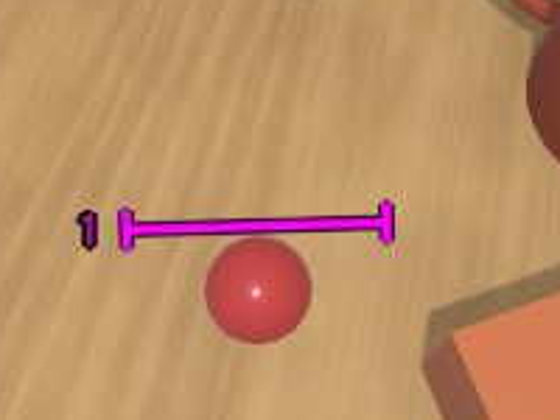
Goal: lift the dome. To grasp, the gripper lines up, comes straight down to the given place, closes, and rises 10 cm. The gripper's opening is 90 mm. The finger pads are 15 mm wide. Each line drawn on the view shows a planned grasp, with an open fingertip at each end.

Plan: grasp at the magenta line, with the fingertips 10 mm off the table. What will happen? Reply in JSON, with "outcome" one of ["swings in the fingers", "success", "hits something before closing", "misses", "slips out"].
{"outcome": "slips out"}
